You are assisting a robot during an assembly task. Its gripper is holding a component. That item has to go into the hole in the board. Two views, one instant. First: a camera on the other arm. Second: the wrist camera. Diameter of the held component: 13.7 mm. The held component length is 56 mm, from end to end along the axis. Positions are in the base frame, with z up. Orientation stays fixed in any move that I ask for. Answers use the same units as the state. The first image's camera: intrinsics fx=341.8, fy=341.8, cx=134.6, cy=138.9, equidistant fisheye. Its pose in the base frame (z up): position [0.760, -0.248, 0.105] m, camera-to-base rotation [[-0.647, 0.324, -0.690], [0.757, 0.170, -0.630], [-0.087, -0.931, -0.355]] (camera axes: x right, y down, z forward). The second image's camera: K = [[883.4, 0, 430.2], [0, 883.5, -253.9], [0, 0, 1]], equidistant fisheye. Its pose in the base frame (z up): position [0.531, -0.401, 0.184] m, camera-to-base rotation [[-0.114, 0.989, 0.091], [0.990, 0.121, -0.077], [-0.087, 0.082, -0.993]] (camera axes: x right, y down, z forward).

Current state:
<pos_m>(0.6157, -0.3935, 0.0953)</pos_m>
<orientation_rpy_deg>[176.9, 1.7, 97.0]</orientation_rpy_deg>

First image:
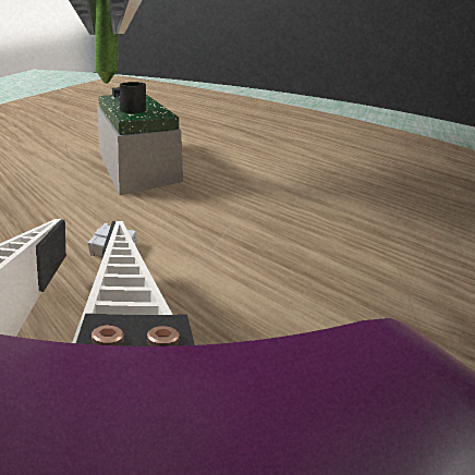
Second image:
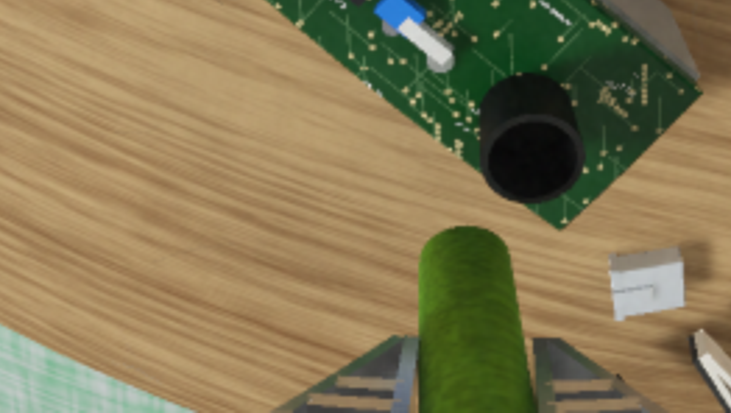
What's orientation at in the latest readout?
[176.9, 1.7, 97.0]

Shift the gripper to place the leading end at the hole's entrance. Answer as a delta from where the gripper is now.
(-0.0140, 0.0090, -0.0030)
